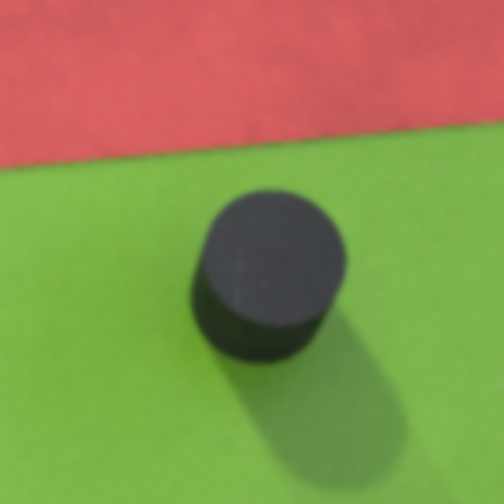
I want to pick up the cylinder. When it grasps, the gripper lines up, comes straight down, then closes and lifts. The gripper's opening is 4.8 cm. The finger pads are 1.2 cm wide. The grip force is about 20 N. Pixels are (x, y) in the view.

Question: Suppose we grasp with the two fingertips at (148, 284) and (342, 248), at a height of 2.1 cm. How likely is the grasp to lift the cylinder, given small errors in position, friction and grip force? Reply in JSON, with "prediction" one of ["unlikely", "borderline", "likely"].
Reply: {"prediction": "likely"}
